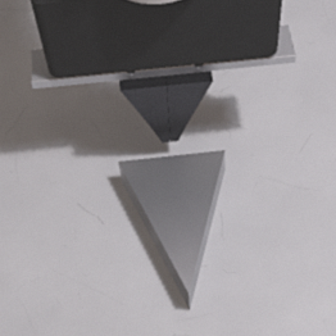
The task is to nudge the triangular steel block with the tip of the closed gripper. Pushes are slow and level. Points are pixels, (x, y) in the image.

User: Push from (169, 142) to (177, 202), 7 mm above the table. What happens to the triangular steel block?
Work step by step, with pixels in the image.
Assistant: In the image, it goes mostly down.
The center of mass is at (177, 208). Projected to the push's height, it's at (178, 212).
The push's line passes through the center of mass.
Pushing down, through the center of mass, slides it with almost no turn.
Answer: It slides along with almost no turn.
